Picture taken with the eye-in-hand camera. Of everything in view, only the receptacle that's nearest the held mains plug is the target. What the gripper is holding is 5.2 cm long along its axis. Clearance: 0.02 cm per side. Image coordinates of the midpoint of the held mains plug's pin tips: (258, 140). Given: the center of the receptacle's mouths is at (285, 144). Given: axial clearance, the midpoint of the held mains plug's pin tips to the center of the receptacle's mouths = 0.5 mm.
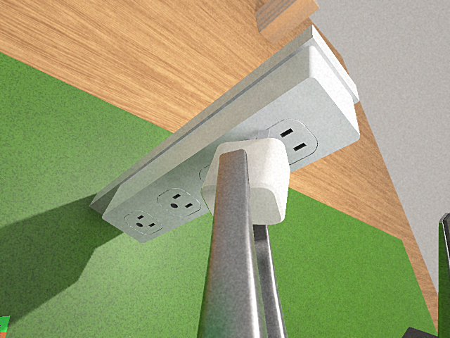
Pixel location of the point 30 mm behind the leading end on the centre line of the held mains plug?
(249, 175)

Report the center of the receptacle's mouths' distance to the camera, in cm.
18.3 cm

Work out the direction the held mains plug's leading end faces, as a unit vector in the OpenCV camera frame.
[0.23, -0.68, 0.69]

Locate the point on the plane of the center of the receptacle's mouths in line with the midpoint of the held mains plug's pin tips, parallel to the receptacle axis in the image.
(258, 139)

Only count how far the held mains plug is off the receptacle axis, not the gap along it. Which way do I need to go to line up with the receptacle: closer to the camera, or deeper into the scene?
Deeper into the scene.

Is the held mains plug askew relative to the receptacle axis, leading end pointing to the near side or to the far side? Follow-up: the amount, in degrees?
0 degrees

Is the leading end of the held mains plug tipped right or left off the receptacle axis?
Right

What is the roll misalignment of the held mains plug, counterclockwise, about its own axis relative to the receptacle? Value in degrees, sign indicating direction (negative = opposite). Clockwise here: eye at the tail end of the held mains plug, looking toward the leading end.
-27

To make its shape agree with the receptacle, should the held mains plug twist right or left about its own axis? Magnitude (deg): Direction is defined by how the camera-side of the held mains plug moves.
Left, 27 degrees

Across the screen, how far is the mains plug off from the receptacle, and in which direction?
16 mm to the left

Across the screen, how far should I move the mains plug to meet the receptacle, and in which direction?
16 mm to the right
